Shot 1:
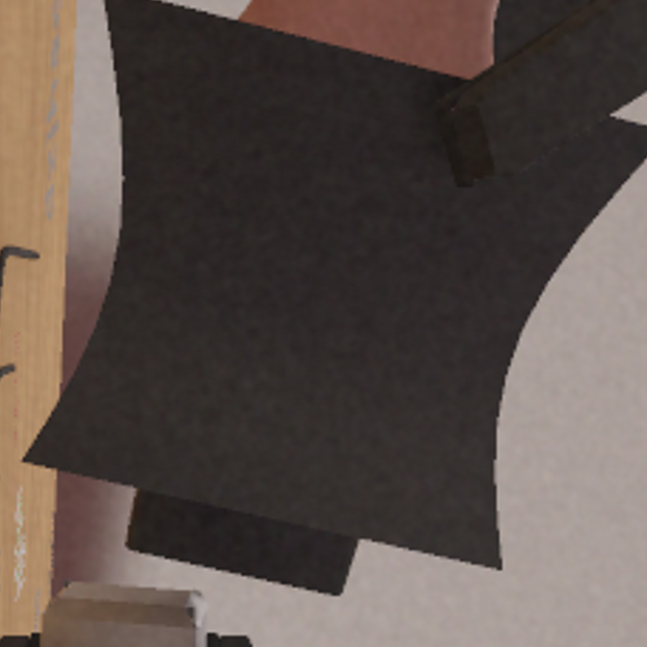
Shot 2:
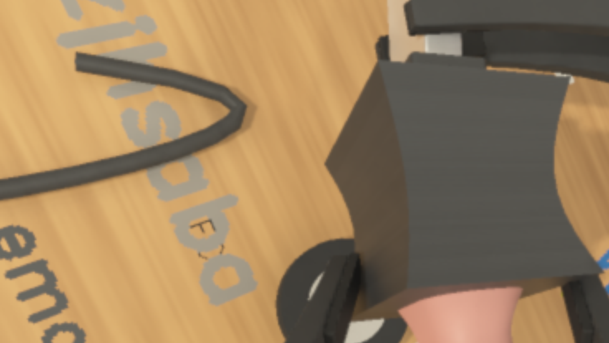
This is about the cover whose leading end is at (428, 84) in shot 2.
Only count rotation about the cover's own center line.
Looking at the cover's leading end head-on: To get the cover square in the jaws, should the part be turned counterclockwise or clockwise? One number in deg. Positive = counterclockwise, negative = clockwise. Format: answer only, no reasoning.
-25

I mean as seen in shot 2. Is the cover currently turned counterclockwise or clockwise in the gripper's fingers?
Clockwise

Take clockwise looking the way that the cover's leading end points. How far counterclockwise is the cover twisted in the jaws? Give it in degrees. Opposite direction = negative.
-25

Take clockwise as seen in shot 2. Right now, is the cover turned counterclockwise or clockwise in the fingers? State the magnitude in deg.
Clockwise, 25°
